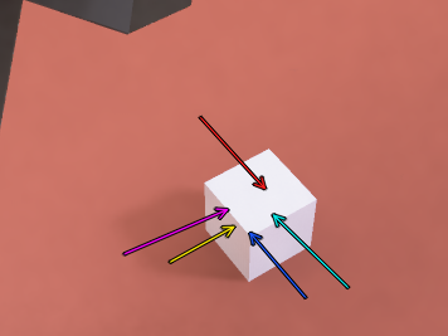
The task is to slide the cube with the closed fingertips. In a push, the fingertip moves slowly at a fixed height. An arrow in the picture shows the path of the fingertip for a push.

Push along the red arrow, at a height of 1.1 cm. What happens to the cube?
It slides, and turns clockwise by about 30° (seen from above).
